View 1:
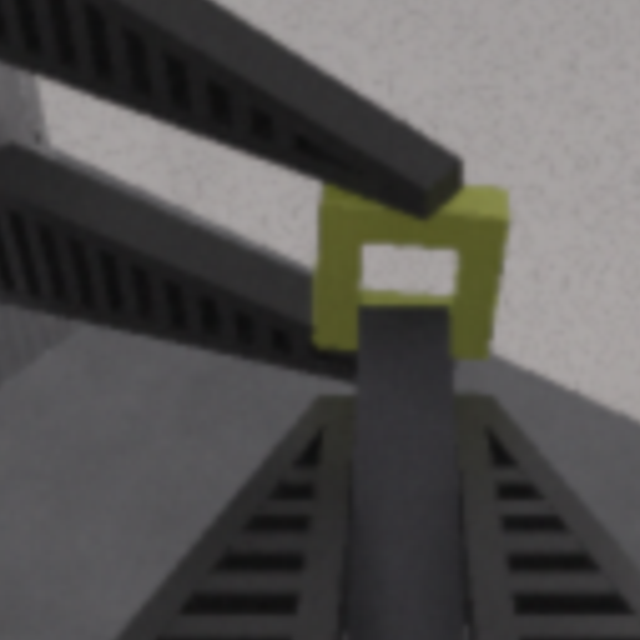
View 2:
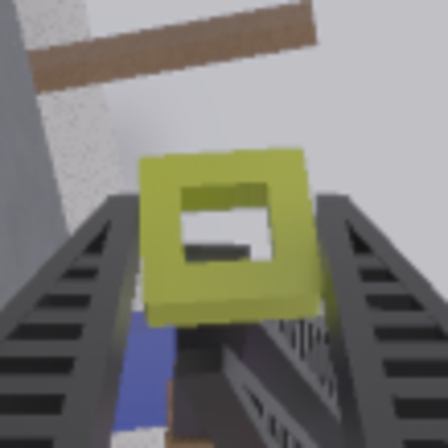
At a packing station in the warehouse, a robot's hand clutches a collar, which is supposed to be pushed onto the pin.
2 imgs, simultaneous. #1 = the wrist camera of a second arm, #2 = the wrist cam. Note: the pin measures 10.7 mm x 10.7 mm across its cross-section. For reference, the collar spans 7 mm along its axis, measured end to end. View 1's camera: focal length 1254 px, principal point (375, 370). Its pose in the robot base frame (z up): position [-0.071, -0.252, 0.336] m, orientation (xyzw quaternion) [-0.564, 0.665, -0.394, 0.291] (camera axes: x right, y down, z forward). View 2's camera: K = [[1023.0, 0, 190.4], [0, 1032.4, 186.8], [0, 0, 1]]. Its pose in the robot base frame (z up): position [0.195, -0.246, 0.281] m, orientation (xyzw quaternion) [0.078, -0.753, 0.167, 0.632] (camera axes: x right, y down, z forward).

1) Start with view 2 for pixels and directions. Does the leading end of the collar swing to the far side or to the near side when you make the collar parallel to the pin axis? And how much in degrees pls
Far side, 2°

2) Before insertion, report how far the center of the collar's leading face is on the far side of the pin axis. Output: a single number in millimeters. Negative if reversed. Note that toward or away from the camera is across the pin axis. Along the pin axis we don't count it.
1

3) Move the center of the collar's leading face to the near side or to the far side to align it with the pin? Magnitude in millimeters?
Near side, 1 mm

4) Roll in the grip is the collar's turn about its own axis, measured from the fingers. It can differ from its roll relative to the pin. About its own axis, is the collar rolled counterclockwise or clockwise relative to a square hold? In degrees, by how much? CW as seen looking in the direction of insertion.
Counterclockwise, 4°

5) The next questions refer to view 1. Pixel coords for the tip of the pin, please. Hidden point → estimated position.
(404, 331)

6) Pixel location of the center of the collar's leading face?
(407, 286)

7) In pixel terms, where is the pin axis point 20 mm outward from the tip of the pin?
(404, 228)

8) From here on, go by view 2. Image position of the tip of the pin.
(214, 272)

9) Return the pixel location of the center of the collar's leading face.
(226, 247)

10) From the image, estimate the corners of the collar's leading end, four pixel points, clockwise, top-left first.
(141, 183), (300, 173), (320, 317), (145, 328)

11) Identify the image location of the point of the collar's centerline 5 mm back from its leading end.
(226, 227)

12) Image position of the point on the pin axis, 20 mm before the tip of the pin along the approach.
(221, 199)

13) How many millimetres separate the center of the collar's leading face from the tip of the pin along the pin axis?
7 mm

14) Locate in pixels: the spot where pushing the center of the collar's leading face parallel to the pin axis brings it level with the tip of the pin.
(224, 270)

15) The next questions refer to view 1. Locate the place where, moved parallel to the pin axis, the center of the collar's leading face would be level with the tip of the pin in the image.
(407, 322)
